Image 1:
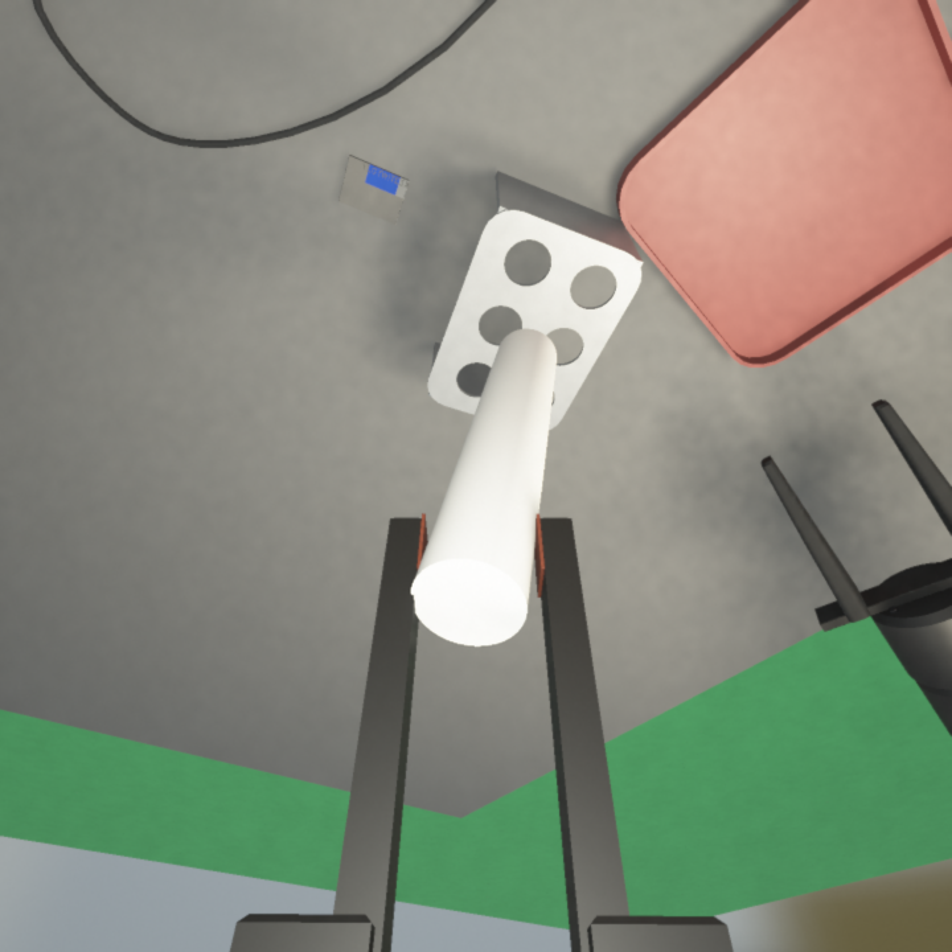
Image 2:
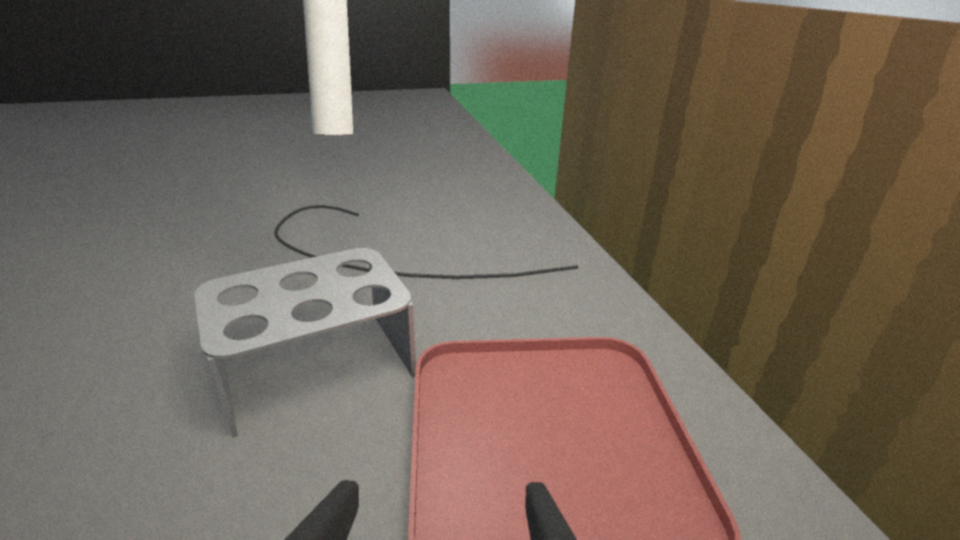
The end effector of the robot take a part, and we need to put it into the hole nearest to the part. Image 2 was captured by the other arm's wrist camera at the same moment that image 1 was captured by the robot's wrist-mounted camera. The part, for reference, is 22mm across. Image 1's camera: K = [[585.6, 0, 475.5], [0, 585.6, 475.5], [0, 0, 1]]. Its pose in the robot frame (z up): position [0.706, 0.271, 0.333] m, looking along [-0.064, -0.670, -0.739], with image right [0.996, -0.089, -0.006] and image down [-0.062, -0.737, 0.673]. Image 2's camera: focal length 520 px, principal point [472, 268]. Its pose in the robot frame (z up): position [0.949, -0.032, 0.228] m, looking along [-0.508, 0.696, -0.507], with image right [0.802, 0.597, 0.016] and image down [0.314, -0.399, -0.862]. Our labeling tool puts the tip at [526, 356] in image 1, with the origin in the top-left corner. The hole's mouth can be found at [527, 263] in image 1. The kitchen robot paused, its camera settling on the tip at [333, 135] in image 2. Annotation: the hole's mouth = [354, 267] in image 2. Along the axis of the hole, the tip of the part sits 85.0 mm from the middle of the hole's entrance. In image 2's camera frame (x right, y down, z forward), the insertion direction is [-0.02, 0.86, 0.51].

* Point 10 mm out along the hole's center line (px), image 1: [529, 272]
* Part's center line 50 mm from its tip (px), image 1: [512, 417]
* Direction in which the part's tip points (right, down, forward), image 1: [0.16, -0.53, 0.83]
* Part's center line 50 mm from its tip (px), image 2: [327, 39]
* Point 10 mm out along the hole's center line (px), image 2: [352, 254]
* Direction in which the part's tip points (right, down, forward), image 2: [-0.02, 0.95, 0.30]
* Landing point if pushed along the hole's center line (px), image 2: [349, 265]
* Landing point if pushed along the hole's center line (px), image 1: [516, 263]

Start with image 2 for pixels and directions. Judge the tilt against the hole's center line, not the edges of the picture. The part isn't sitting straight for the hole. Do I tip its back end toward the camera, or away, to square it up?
Toward

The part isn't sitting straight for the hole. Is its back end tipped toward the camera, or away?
Away

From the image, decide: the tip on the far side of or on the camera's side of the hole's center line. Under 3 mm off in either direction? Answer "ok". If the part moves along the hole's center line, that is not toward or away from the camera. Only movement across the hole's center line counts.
Far side

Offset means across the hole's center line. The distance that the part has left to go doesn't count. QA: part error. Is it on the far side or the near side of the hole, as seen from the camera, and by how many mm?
Far side, 4.4 mm

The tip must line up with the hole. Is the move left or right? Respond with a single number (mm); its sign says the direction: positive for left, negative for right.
-3.1

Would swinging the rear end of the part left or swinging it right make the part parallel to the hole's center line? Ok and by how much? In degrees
Left, 3°
